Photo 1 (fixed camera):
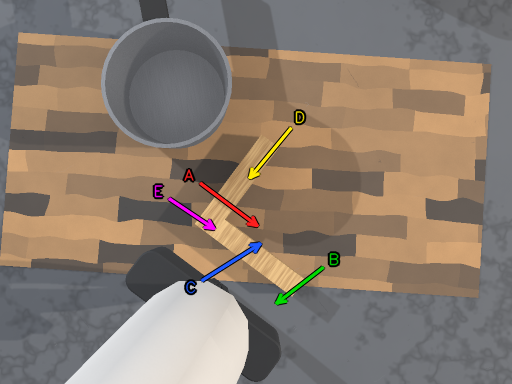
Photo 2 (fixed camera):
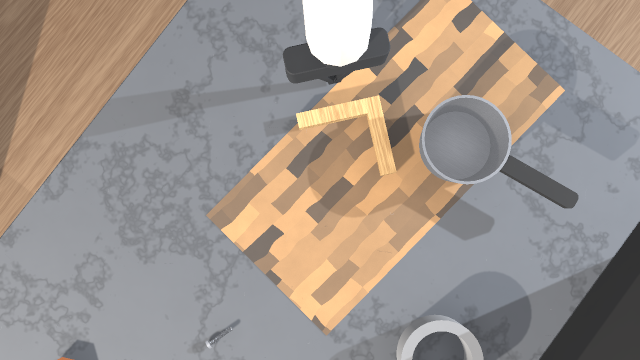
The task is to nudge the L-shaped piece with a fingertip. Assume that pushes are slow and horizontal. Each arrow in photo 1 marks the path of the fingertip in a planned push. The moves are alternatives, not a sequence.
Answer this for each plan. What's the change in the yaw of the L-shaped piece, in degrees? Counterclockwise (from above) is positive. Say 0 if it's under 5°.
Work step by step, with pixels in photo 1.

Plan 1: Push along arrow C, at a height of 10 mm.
Center of mass: (247, 219)
Path: (202, 280) to (259, 244)
Looking along the push, its line passes 26 mm right of the center of mass.
Pushing on the right turns it counterclockwise.
Answer: 15

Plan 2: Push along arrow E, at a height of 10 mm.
Center of mass: (247, 219)
Path: (169, 199) to (213, 228)
Looking along the push, its line passes 25 mm right of the center of mass.
Pushing on the right turns it counterclockwise.
Answer: 16

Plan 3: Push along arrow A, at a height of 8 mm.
Center of mass: (247, 219)
Path: (200, 183) to (256, 225)
Looking along the push, its line passes 1 mm left of the center of mass.
That leaves almost no lever to turn it.
Answer: 0
